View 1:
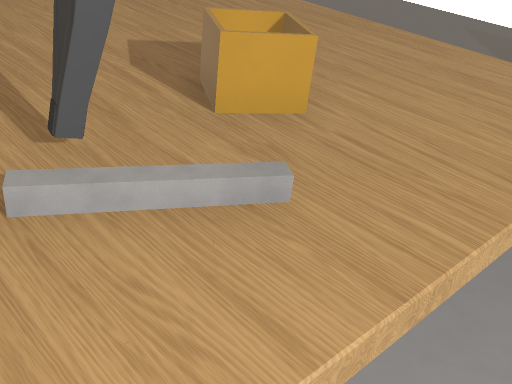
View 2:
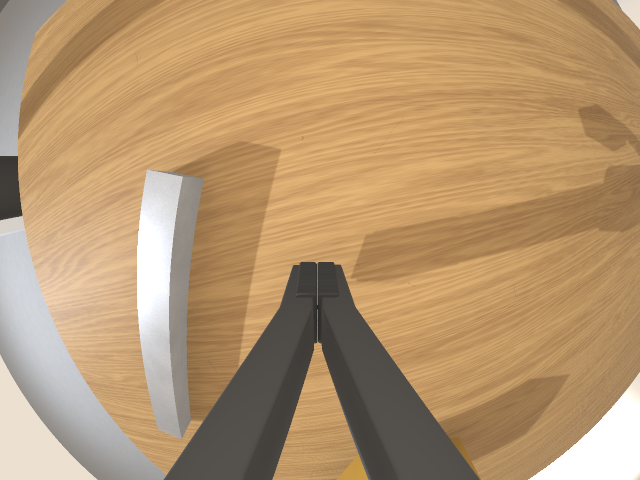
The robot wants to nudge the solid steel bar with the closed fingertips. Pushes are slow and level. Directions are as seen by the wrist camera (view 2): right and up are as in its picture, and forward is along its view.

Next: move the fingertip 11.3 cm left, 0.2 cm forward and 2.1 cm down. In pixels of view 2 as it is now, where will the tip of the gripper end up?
(122, 311)

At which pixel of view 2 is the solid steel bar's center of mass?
(164, 338)

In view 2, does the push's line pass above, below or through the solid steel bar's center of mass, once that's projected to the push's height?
Above it

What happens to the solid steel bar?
It slides, and turns counterclockwise by about 30° (seen from above).
